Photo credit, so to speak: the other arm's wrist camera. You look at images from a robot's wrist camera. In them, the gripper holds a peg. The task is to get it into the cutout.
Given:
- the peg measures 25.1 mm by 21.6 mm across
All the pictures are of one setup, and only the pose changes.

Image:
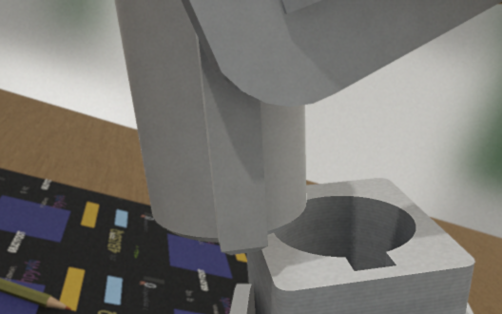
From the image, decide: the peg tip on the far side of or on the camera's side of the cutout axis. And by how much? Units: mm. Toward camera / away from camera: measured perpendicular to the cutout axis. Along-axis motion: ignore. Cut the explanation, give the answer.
Camera's side, 3.5 mm

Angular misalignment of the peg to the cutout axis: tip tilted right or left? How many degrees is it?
0°

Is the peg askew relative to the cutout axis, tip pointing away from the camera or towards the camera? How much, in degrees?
0°

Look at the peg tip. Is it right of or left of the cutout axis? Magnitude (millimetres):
Left, 16.5 mm

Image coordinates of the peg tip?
[230, 211]

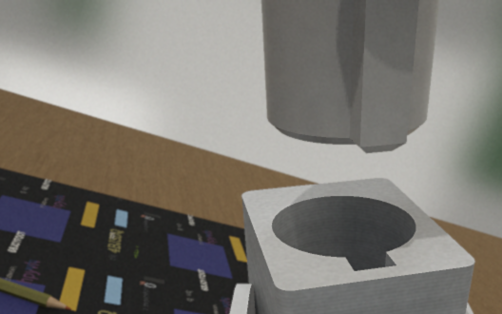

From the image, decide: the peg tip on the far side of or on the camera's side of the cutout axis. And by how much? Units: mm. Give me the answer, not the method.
0.0 mm

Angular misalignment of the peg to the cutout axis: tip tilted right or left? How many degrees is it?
0°

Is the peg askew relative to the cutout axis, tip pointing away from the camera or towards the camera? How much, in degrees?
0°

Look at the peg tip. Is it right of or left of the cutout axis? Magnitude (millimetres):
0.0 mm

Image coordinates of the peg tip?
[345, 123]

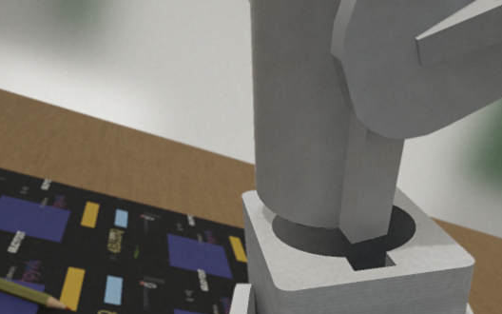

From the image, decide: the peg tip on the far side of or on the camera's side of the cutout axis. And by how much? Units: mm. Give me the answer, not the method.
Far side, 5.0 mm

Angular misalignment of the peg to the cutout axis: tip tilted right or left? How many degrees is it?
Left, 4°

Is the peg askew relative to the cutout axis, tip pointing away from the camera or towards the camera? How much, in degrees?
Away, 13°

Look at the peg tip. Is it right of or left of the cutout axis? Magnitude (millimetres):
Left, 3.0 mm

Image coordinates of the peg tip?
[324, 190]

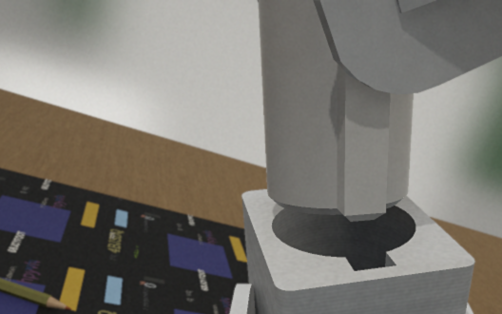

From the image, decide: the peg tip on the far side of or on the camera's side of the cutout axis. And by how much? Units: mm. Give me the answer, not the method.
Far side, 3.6 mm

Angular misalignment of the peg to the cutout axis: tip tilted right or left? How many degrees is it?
Right, 1°

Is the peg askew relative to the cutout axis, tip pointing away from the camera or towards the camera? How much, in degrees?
Towards, 9°

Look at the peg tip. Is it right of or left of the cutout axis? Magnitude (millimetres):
Left, 1.0 mm

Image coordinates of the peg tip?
[337, 198]

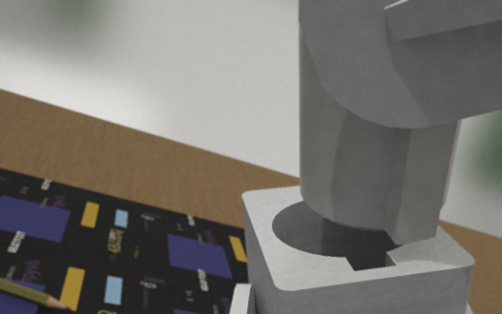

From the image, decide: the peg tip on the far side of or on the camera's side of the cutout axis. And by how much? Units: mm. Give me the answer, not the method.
Far side, 1.3 mm

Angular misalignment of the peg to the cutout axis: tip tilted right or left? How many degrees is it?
Left, 2°

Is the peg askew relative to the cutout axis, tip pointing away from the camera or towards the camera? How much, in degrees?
Away, 9°

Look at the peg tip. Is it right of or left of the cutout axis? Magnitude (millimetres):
Right, 4.1 mm

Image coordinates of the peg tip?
[372, 194]

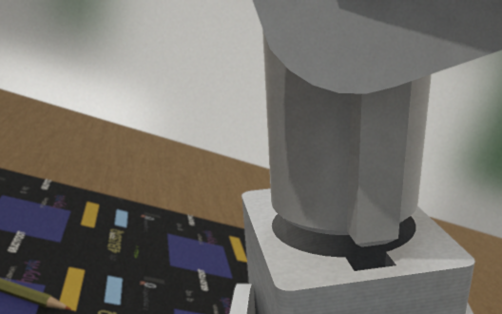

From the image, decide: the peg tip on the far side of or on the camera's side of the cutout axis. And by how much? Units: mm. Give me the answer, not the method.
0.0 mm

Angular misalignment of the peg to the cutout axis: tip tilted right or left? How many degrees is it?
0°

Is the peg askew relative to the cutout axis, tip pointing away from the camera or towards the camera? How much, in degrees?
0°

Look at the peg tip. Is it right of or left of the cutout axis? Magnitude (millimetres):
0.0 mm

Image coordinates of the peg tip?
[343, 206]

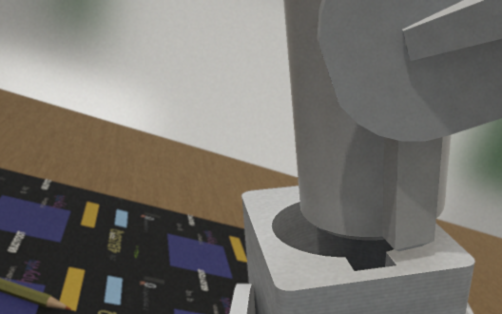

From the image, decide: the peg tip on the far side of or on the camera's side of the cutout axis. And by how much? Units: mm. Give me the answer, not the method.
Far side, 1.8 mm

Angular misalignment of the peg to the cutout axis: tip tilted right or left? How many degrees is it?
Right, 3°

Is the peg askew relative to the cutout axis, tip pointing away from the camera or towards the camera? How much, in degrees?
Away, 3°

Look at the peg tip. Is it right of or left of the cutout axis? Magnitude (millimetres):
Right, 4.2 mm

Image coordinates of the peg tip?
[371, 208]

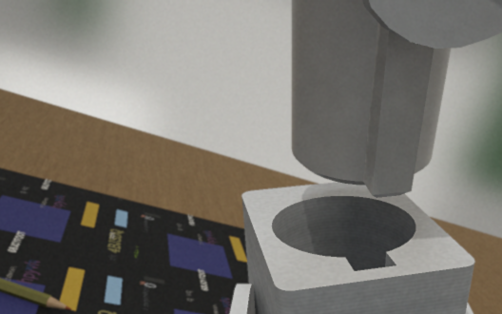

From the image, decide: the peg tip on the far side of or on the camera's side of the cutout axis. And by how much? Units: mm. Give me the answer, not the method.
Far side, 7.8 mm

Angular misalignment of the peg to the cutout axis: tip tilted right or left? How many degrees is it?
Left, 2°

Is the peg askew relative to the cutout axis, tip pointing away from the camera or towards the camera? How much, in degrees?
Away, 7°

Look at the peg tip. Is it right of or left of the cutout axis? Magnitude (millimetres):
Right, 2.3 mm

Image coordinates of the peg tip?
[360, 155]
